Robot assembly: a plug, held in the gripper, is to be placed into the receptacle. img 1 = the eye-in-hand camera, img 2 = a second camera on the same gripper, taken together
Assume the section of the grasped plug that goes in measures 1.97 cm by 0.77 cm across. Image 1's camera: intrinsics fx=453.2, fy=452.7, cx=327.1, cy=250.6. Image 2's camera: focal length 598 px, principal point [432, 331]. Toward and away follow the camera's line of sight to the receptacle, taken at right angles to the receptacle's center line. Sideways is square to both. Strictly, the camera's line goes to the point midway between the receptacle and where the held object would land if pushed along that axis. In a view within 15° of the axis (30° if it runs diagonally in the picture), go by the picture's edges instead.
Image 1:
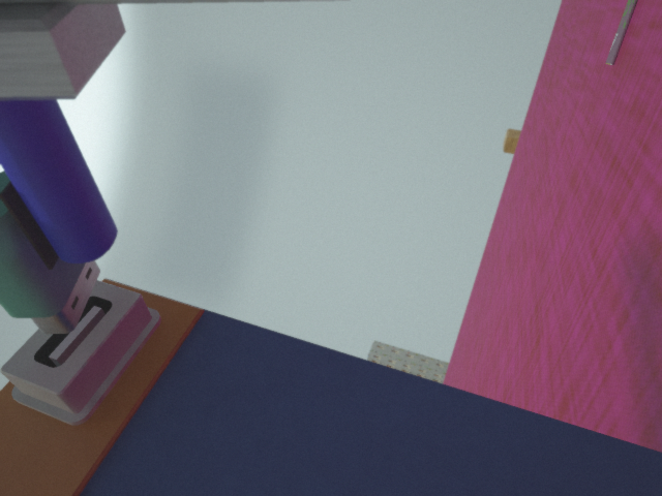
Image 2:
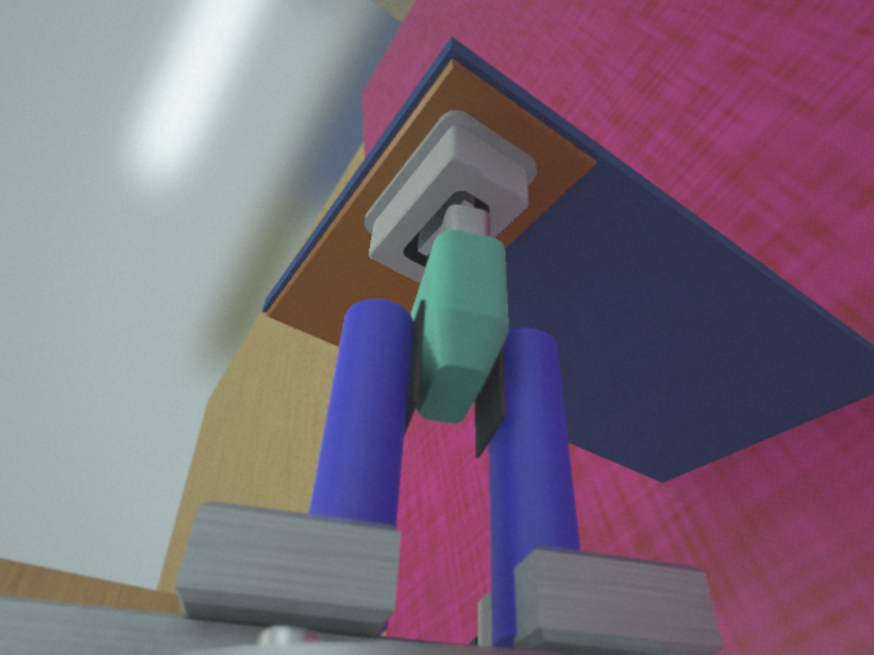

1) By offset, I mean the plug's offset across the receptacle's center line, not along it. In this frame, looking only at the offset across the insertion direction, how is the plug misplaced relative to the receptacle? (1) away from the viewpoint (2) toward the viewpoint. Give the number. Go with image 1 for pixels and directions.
1
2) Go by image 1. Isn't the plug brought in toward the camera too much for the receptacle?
No
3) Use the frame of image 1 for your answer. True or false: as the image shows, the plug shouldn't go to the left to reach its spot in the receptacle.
False
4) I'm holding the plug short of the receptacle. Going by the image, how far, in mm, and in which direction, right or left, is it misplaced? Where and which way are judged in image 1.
3.3 mm, right
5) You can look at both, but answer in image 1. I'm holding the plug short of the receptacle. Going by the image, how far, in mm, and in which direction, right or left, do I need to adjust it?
3.3 mm, left
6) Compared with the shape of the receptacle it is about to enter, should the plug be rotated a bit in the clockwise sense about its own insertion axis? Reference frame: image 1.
Yes
